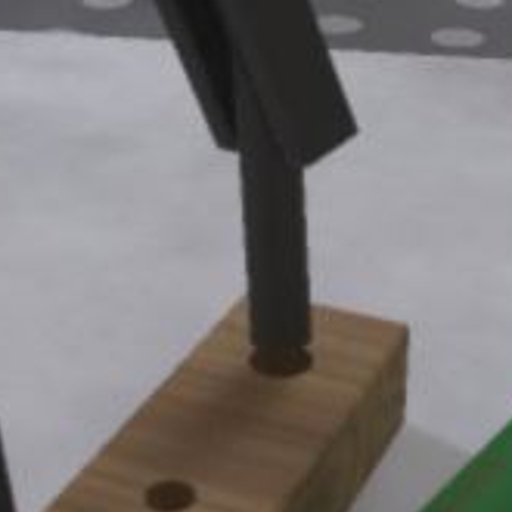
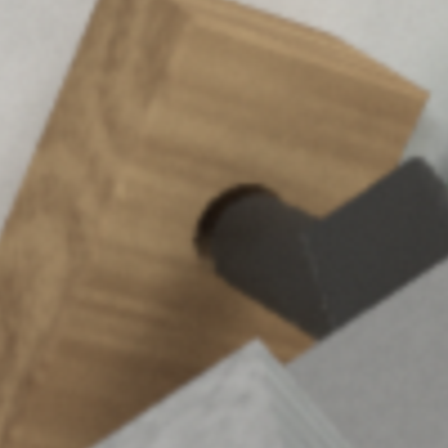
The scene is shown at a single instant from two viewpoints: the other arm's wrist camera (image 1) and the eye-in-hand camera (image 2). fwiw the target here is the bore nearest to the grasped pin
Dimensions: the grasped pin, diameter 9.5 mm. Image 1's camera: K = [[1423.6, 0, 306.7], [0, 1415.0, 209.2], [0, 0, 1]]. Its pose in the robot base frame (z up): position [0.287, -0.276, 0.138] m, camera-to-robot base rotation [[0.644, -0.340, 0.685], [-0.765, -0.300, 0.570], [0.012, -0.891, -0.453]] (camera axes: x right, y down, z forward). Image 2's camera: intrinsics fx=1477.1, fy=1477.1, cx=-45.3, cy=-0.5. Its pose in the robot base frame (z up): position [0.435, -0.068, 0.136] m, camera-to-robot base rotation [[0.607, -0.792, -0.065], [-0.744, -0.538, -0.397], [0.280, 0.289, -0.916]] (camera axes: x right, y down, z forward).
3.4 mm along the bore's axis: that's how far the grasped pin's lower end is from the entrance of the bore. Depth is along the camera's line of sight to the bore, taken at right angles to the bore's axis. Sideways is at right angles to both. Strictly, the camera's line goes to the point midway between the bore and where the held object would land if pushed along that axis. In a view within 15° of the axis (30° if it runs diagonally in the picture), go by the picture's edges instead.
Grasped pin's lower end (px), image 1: [281, 340]
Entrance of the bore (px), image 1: [281, 360]
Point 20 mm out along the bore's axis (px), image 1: [281, 244]
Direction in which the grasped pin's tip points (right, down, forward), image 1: [0.05, 0.97, 0.22]
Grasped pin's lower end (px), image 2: [258, 244]
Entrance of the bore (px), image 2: [241, 231]
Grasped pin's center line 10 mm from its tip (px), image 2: [304, 269]
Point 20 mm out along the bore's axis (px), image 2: [349, 333]
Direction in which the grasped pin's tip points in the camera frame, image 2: [-0.21, -0.06, 0.98]
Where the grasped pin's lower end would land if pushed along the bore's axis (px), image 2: [241, 229]
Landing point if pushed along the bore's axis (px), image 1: [281, 359]

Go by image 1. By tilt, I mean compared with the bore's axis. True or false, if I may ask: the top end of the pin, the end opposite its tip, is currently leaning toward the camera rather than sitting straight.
False

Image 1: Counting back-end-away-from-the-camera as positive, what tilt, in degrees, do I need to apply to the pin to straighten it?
-14 degrees

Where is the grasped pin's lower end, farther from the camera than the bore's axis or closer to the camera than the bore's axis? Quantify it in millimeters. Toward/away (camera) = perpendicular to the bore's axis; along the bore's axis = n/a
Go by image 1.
Farther, 0.2 mm

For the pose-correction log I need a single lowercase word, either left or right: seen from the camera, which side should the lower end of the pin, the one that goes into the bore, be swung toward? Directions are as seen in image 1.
left

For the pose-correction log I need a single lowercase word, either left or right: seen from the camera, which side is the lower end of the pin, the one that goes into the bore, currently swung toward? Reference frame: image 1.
right

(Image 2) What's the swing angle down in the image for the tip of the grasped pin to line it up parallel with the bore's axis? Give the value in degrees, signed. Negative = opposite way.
-7
